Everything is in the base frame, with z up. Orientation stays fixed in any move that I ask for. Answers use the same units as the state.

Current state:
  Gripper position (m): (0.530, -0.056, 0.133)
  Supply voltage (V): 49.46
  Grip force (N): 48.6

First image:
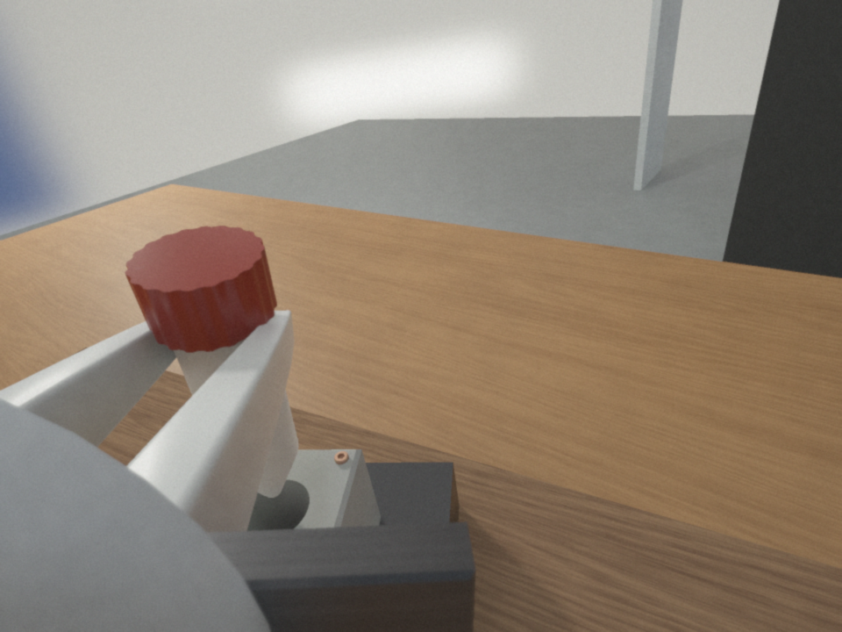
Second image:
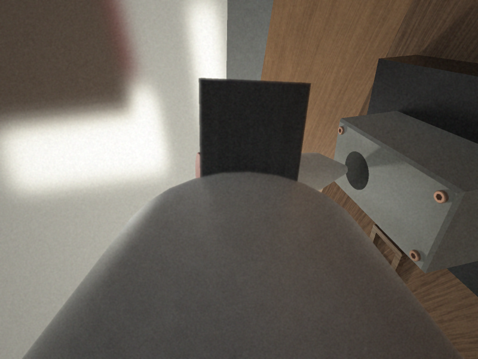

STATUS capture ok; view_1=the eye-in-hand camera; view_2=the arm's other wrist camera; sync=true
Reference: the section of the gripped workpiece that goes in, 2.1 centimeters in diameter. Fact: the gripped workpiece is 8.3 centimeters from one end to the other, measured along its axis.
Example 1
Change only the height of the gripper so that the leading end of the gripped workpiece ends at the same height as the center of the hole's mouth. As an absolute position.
(0.530, -0.056, 0.127)
